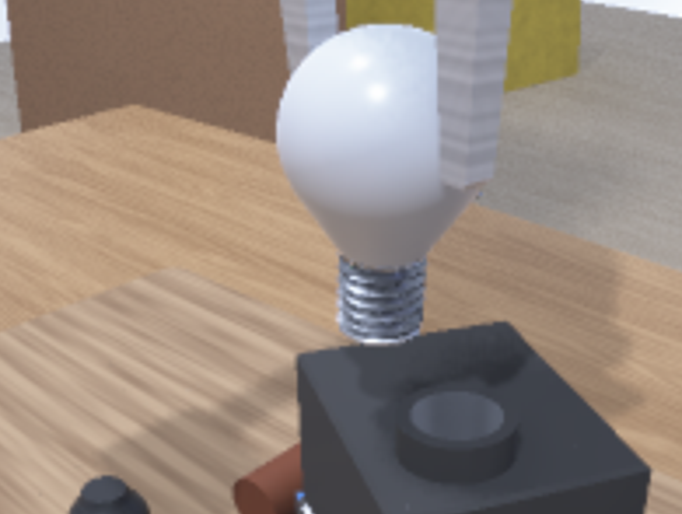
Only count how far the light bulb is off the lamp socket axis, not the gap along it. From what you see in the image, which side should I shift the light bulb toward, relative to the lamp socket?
The right
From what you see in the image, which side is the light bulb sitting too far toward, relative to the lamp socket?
The left
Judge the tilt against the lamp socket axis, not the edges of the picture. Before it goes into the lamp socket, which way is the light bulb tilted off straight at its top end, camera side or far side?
Camera side
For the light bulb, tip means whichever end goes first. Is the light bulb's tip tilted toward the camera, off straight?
No.
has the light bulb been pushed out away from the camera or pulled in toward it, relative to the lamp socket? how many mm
pushed out away from the camera, 13.9 mm
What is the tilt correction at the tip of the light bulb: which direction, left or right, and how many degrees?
Right, 2°
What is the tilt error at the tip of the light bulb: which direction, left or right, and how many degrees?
Left, 2°
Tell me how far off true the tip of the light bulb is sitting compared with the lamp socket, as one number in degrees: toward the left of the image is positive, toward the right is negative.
2°
